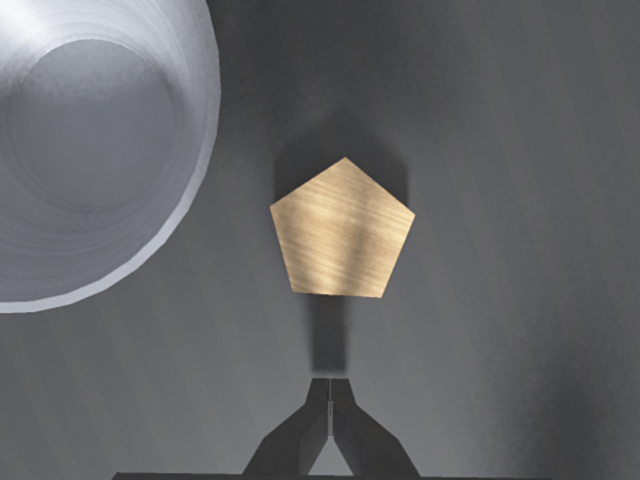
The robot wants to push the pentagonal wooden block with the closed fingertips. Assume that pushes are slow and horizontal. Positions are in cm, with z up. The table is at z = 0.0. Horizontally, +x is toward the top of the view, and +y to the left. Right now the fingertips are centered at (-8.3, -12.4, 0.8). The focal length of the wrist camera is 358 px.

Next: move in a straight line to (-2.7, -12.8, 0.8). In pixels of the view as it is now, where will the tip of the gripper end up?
(339, 274)

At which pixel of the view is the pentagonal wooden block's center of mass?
(340, 233)

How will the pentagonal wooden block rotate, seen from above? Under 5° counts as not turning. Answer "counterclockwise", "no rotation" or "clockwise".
no rotation

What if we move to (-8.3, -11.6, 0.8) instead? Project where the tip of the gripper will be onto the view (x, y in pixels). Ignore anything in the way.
(313, 393)
